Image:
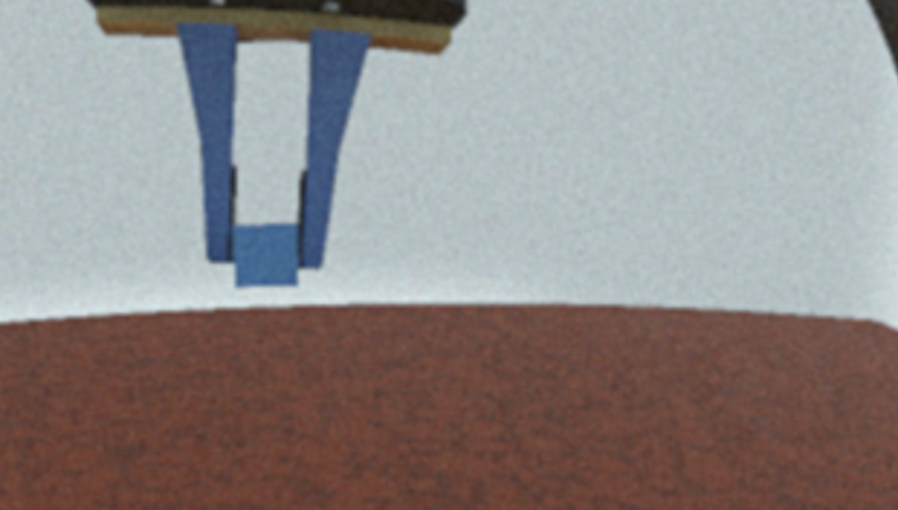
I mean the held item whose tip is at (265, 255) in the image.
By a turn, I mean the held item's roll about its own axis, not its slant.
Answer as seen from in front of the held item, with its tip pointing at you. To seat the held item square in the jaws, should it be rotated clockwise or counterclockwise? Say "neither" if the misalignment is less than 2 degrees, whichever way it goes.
clockwise
